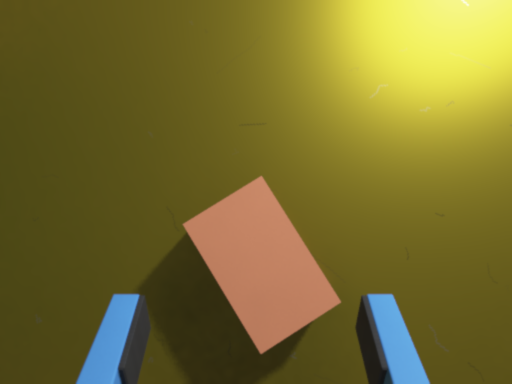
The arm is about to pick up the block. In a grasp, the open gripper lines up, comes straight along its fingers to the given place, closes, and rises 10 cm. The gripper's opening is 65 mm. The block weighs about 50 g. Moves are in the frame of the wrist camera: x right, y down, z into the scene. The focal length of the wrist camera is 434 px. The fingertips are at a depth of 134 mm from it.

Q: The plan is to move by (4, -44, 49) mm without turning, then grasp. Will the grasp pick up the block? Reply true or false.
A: false
